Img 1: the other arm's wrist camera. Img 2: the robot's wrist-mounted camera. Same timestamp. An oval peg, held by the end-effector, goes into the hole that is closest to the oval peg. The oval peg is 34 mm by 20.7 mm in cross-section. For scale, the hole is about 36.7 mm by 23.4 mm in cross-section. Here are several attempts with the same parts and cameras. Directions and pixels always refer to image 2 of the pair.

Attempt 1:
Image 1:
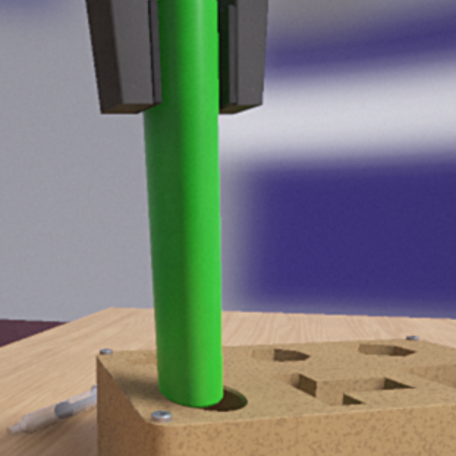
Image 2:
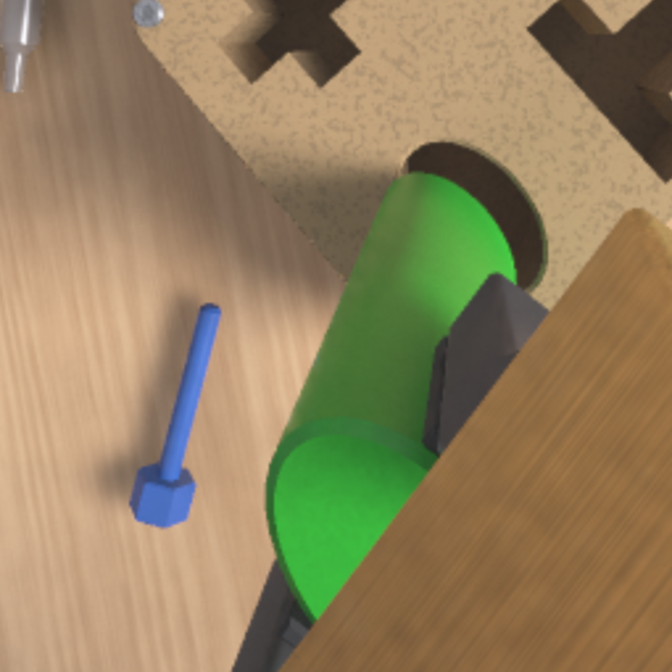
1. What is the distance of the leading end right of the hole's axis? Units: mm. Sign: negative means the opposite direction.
-4.5
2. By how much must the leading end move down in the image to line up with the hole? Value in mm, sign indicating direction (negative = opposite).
-4.5
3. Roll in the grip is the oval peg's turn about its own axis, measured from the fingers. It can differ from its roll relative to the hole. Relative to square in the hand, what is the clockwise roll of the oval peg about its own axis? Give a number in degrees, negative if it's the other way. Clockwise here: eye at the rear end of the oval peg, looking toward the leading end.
+13
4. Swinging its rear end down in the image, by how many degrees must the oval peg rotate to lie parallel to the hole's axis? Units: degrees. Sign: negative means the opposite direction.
-5
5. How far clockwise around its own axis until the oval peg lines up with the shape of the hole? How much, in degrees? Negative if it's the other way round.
-1
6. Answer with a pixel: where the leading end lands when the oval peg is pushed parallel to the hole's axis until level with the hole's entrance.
(448, 241)

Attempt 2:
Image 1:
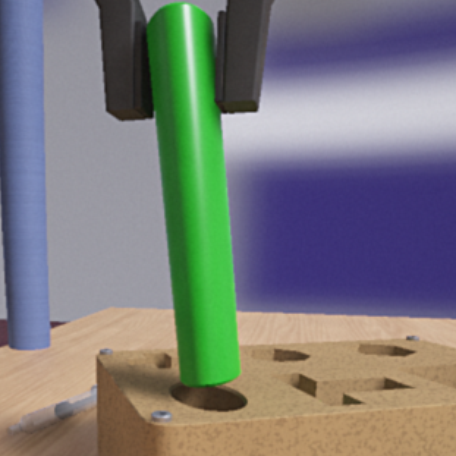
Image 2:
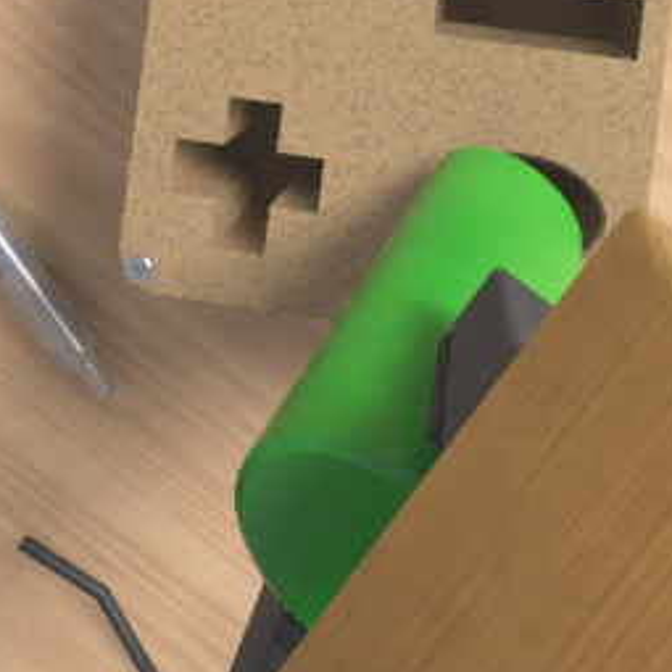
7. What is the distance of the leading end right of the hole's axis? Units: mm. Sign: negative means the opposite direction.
-1.3
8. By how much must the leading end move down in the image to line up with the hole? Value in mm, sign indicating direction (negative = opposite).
+2.1
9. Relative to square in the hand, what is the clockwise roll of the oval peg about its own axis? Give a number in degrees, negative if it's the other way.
0
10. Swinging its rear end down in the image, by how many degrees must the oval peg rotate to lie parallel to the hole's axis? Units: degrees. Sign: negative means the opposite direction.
-4
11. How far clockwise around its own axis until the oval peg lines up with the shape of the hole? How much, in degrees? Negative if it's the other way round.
-30
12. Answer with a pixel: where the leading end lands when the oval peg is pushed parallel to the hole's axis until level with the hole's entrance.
(507, 202)

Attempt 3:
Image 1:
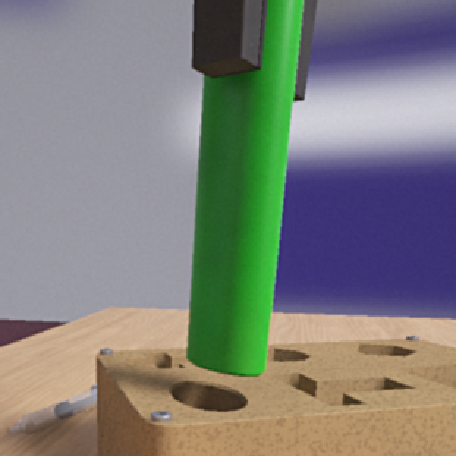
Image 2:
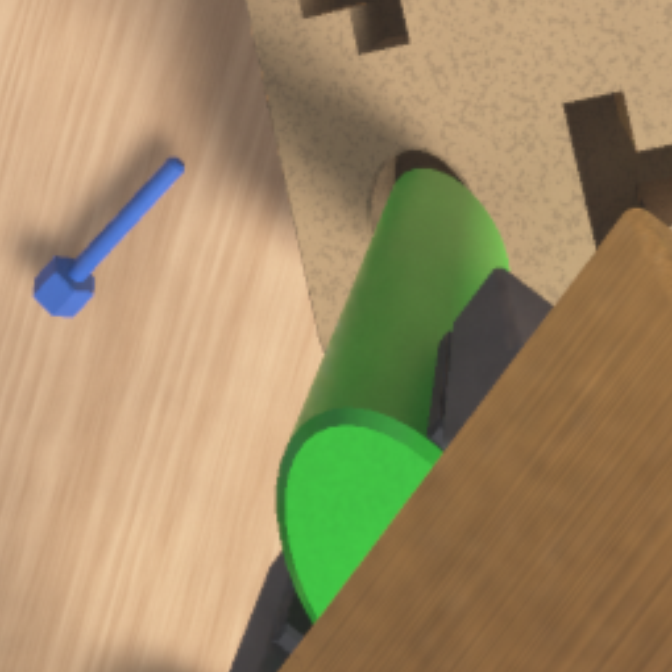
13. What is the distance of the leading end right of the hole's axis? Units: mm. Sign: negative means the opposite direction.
+5.1
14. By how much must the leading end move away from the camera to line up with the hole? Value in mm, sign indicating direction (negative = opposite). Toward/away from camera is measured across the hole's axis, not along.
+2.9
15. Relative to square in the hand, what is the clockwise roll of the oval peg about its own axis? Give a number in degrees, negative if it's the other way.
+22
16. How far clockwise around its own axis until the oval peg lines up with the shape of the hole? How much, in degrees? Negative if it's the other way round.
+19
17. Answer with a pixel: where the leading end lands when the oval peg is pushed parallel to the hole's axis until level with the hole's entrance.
(452, 229)
